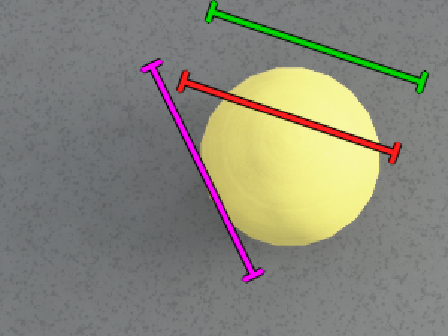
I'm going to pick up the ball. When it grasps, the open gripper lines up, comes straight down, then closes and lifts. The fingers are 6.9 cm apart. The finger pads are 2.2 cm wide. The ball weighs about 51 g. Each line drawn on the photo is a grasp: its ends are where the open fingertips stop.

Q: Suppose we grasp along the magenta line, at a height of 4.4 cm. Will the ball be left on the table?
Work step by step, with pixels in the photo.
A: Open fingertips: (151, 66) and (253, 275)
Way in: clear.
The fingers overlap it by 0.5 cm from their tips.
They meet a corner or a slope.
That's too steep for friction to hold.
Answer: Yes
